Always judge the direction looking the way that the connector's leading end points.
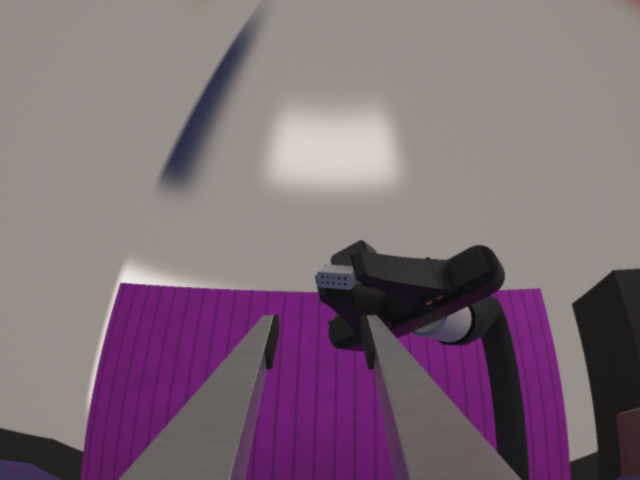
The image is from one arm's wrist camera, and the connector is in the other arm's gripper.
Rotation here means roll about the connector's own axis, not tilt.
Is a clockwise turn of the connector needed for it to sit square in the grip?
Yes

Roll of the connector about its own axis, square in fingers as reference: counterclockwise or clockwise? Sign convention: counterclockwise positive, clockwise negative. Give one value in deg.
32
